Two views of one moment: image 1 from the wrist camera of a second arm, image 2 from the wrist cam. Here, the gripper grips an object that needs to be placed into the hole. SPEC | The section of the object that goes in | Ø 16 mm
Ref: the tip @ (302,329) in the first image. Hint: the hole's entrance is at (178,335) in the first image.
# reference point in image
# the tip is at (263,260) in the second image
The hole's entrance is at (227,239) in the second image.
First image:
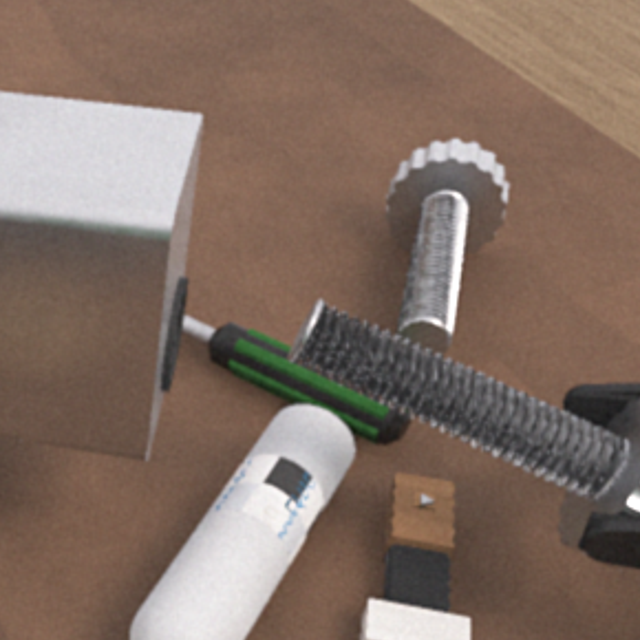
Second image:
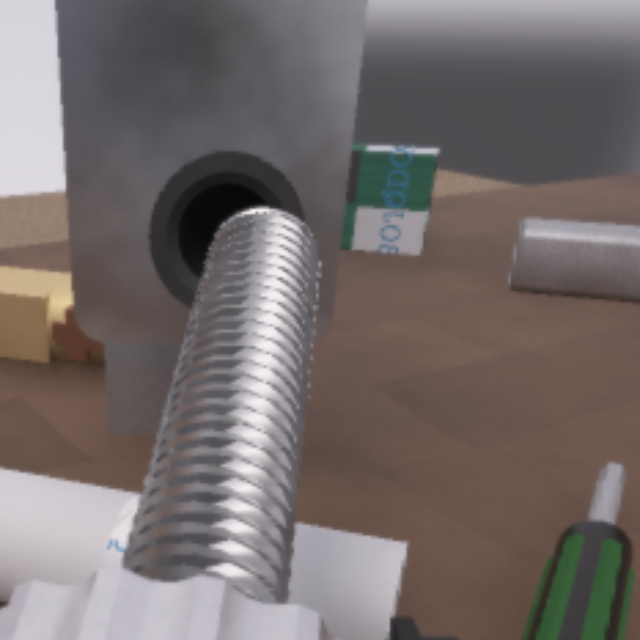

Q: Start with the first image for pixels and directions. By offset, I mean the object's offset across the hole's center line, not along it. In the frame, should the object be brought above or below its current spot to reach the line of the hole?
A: Below
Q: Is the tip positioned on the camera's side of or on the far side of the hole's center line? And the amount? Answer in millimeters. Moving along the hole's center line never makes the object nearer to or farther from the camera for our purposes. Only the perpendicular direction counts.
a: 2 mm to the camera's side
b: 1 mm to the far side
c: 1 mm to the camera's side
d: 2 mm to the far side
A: d
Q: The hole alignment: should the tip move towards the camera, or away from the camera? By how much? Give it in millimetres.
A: 2 mm towards
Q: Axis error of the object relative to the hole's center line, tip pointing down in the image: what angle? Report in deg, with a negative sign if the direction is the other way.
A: -16
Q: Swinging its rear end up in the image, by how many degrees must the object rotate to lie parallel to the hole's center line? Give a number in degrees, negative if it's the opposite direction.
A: 16
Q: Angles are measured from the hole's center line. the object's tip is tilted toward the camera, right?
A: yes
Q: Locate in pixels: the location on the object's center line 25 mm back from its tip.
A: (403,375)
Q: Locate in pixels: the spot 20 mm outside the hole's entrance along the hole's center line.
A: (265,348)
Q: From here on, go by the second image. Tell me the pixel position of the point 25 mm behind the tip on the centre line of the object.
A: (244,365)
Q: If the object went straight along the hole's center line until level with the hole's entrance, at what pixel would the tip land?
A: (255,219)
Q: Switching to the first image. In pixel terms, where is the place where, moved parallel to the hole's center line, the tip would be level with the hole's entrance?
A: (182,312)
